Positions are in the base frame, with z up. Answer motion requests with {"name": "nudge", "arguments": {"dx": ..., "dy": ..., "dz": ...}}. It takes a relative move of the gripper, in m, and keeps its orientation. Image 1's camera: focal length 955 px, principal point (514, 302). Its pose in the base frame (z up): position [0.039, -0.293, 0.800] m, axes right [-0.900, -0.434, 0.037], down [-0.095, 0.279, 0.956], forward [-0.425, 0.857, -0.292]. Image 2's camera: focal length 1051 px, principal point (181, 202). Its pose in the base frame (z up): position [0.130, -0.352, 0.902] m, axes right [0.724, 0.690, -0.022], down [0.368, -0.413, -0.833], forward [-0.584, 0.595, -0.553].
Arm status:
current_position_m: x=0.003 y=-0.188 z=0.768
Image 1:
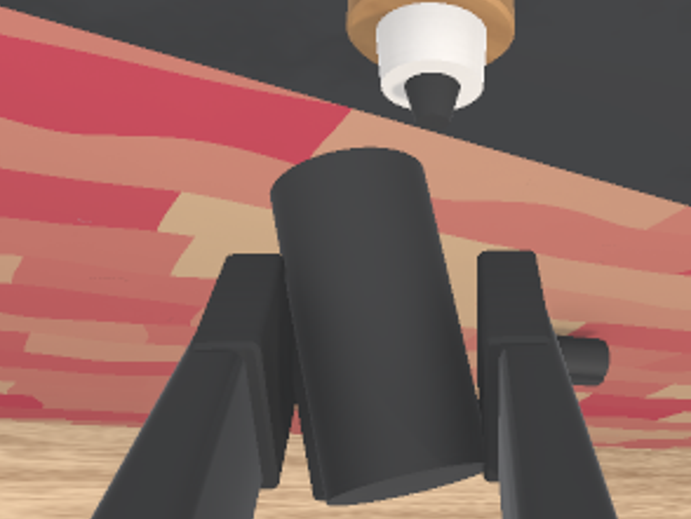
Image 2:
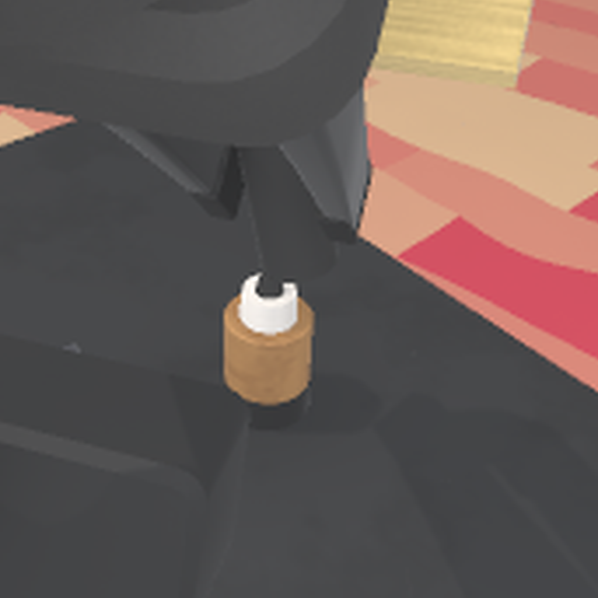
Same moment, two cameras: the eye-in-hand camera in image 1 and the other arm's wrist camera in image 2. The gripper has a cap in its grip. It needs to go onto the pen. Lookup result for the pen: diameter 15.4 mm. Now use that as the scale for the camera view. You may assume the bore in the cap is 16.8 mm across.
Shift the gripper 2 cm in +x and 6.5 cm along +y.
{"name": "nudge", "arguments": {"dx": 0.020, "dy": 0.065, "dz": 0.000}}
